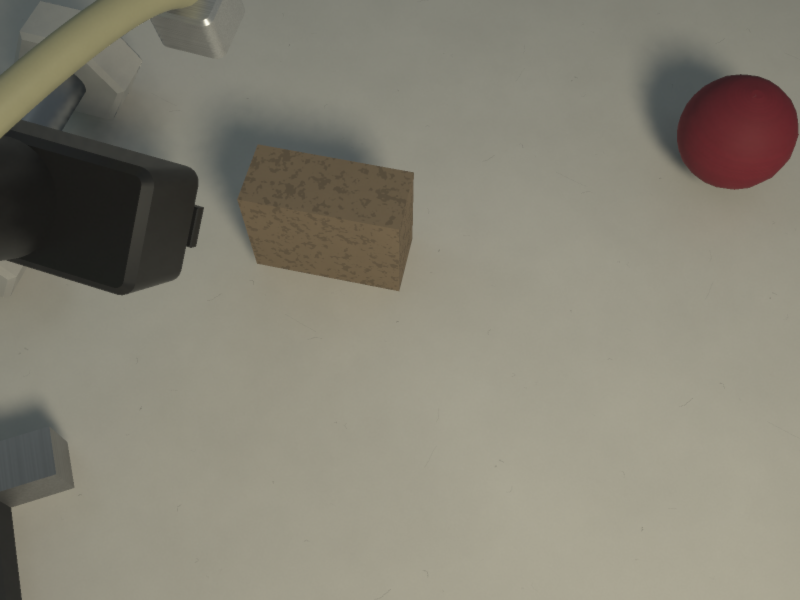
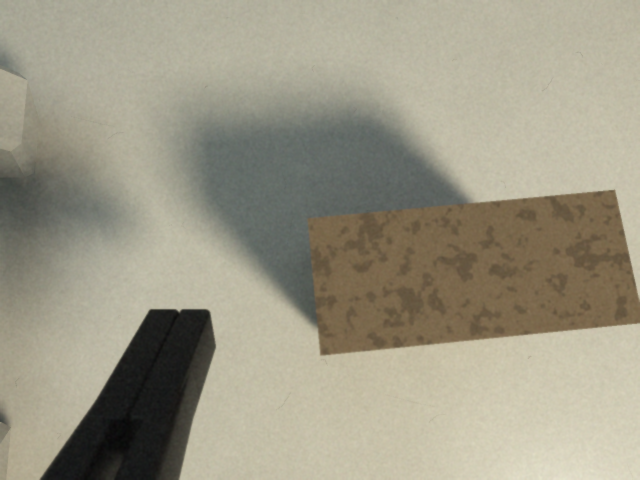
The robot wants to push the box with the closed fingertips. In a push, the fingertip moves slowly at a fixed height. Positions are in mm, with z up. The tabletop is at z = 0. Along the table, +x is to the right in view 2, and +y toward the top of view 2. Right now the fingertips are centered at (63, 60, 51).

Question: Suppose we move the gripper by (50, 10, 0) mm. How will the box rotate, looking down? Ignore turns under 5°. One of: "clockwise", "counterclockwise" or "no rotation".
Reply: no rotation

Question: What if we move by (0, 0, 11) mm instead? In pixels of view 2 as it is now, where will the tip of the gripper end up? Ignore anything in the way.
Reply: (168, 332)

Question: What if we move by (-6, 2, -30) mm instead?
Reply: (196, 316)

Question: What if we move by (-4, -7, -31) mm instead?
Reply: (200, 340)
